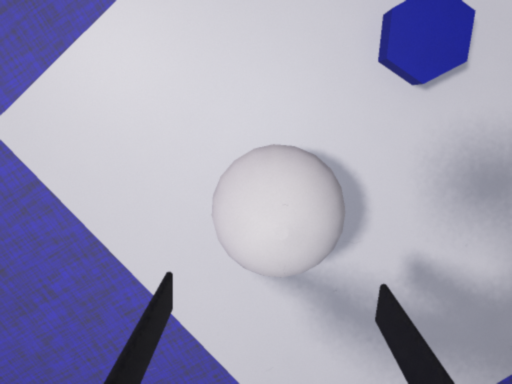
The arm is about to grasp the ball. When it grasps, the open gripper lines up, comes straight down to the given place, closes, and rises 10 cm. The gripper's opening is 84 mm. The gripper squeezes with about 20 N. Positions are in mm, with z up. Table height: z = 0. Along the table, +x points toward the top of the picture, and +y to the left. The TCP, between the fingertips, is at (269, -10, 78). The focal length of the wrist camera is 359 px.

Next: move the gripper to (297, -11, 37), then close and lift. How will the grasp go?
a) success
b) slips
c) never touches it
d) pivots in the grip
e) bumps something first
a

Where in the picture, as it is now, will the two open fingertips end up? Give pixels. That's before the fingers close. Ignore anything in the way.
(191, 200) and (357, 210)

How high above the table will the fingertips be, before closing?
37 mm

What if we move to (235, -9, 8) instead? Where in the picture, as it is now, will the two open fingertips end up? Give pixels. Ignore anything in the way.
(202, 284) and (336, 292)

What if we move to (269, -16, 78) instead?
(188, 291) and (392, 303)

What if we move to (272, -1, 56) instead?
(166, 263) and (344, 273)
